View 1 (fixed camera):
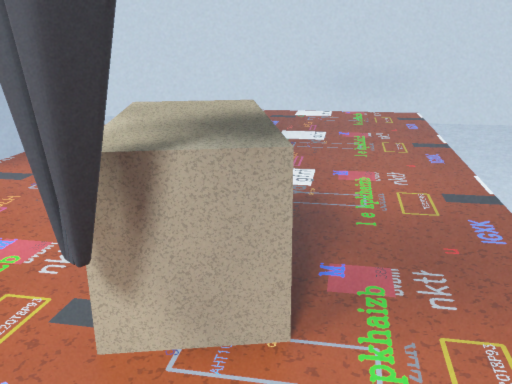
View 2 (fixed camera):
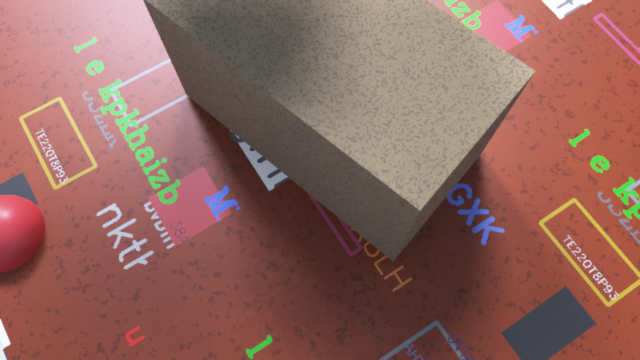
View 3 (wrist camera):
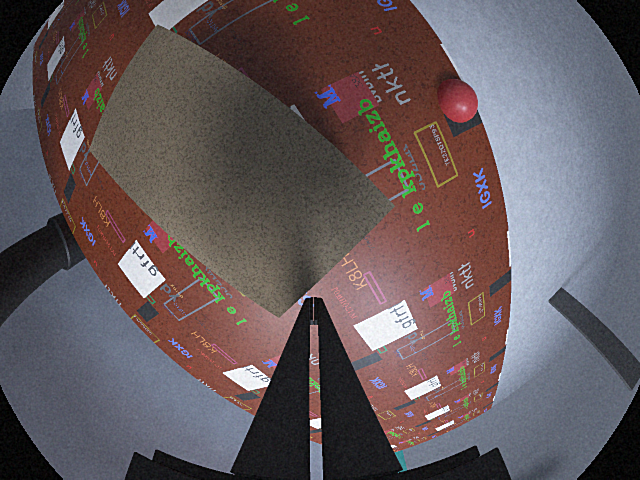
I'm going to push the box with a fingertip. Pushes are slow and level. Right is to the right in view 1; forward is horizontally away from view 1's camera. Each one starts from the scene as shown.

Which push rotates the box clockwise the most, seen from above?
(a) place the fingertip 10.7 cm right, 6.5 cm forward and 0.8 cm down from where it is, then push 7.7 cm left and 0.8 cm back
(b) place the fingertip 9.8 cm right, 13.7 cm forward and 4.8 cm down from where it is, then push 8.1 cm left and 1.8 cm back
(a)
